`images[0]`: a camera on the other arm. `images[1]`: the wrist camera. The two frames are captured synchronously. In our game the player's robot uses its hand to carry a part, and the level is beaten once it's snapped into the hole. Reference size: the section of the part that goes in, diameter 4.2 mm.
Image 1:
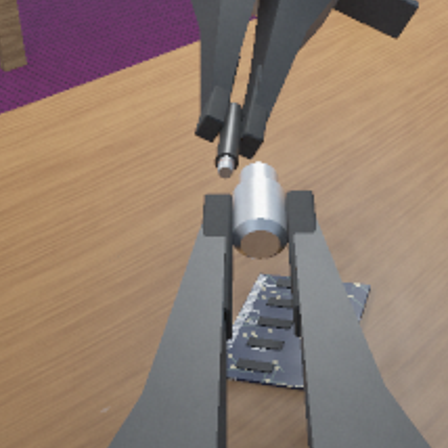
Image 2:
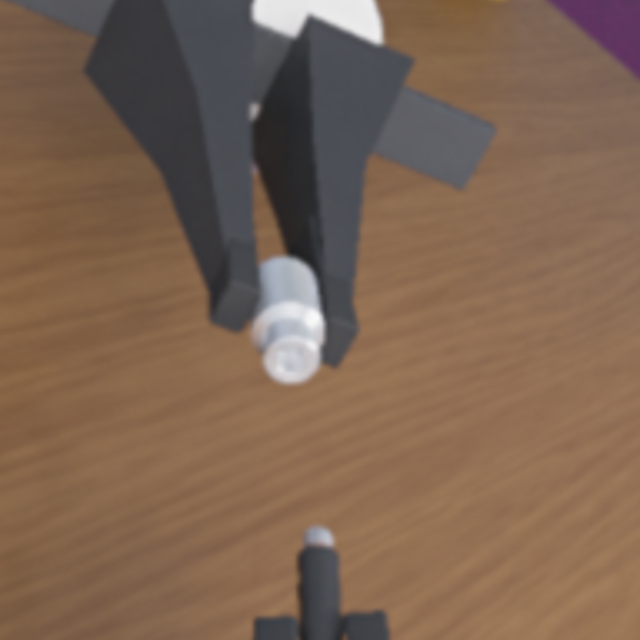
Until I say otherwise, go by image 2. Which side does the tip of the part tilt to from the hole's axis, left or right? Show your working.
Tip at [316, 535]
20 mm back along its center line: [321, 636]
If it were straight, that would be at [331, 631]
The difference has a component of 10.8 px left
At about 7.3 px/mm, that's 10.8 / 7.3 = 1.5 mm
Its back end leans asin(1.5 / 20) = 4° that way, so its tip points right
So: right
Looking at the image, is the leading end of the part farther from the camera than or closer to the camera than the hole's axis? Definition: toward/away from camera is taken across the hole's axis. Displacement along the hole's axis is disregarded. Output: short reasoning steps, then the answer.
Image 2: tip at [316, 535], hole at [291, 361]
Image 1: tip at [225, 172], hole at [258, 176]
Let g be the gap along the axis, d the offset away from image 2's camera, and s the offset to the right in image 2
s ≈ -0.1 mm
In image 2 it looks 26.4 mm out along the axis: 0.56 g + 0.83 d = 26.4
In image 1 it looks 1.1 mm out along the axis: 0.6 g - 0.69 d + 0.41 s = 1.1
Solving: g = 21.7 mm, d = 17.2 mm
So: farther
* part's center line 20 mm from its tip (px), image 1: [230, 135]
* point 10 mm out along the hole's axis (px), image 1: [257, 152]
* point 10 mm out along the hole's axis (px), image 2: [297, 399]
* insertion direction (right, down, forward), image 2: [-0.14, -0.41, 0.90]
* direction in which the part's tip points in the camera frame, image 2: [-0.07, -0.45, 0.89]
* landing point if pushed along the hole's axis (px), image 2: [303, 447]
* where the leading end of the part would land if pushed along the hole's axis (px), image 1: [223, 225]
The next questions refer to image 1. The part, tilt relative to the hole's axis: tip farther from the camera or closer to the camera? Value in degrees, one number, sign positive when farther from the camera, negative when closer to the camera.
-4
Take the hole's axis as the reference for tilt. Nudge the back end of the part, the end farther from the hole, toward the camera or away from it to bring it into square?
Toward the camera
